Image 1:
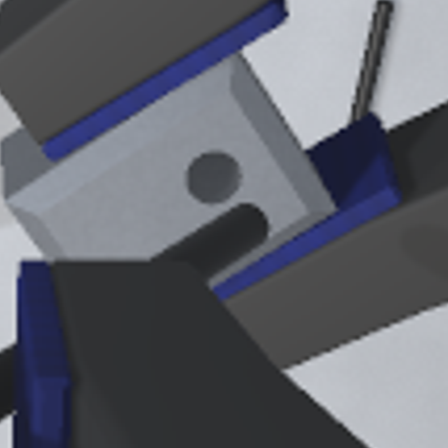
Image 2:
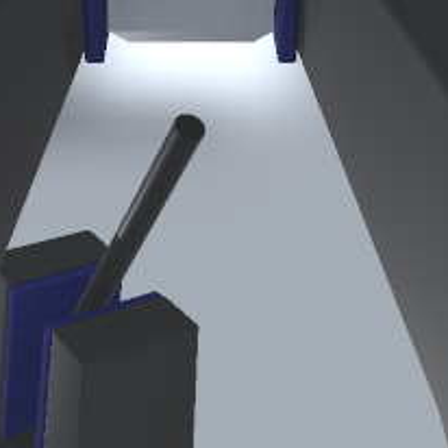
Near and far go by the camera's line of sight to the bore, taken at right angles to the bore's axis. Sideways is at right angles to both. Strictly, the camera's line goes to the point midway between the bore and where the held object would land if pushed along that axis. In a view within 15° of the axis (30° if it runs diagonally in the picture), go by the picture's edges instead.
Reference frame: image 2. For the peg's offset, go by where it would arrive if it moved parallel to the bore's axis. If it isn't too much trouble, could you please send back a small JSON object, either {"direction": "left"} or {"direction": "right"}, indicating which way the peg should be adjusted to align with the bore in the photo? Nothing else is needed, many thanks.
{"direction": "left"}

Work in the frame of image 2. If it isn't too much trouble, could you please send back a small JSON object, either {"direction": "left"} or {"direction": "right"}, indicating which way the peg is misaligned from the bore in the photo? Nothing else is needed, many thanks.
{"direction": "right"}

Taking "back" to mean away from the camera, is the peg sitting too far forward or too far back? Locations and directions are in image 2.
too far forward

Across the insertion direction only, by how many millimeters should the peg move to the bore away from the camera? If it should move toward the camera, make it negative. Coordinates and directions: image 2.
+1.0 mm

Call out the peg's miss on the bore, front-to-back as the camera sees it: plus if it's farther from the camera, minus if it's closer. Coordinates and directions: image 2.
-1.0 mm

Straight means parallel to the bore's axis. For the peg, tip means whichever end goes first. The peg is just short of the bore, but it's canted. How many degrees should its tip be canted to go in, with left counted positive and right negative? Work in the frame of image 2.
+19°

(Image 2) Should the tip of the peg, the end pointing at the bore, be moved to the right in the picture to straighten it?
No

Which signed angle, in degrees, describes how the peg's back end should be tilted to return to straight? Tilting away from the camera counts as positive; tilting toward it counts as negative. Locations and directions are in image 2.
-26°

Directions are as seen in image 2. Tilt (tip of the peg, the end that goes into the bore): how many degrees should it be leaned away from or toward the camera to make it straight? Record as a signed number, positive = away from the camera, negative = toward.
26°

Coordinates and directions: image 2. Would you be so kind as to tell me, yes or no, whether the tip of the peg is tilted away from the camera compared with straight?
No
